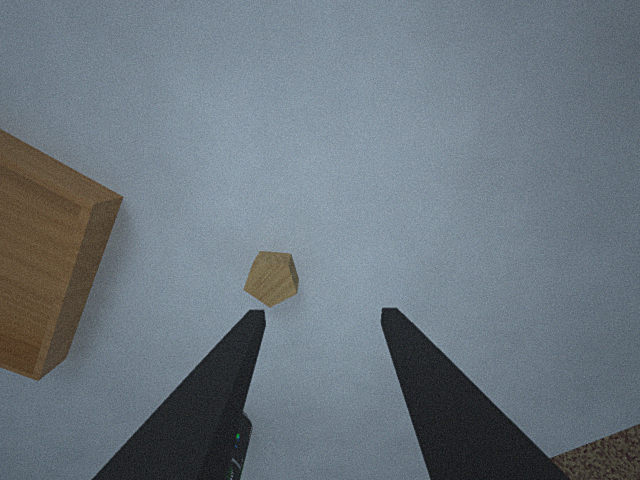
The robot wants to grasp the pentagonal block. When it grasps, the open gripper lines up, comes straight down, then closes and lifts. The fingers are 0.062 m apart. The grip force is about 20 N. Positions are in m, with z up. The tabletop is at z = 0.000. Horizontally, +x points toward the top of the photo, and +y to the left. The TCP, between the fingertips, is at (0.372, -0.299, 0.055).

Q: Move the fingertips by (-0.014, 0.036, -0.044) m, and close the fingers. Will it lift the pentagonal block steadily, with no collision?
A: Yes.
